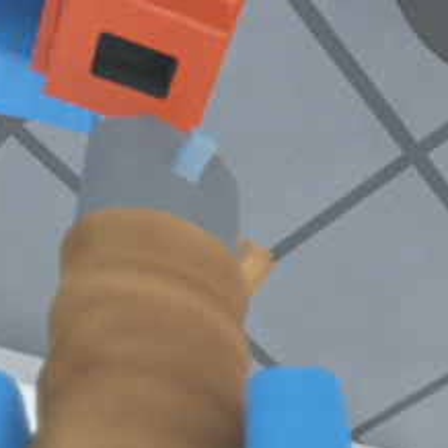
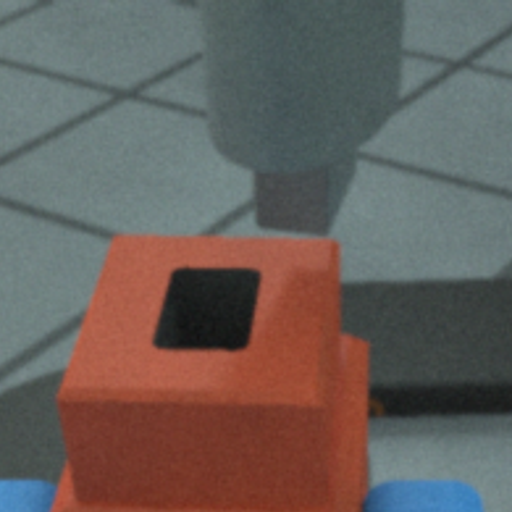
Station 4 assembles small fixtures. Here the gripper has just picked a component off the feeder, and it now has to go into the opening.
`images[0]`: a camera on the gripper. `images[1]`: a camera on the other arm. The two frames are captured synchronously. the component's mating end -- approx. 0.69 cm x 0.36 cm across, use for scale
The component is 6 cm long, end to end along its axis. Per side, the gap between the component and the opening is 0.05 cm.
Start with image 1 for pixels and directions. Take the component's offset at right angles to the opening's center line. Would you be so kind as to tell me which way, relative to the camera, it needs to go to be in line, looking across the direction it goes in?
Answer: Toward the camera

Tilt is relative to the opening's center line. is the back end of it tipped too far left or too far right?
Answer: left

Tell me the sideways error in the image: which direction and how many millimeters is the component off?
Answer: Right, 4 mm

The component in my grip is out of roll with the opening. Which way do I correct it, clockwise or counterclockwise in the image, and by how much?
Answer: Counterclockwise, by 9.6°.
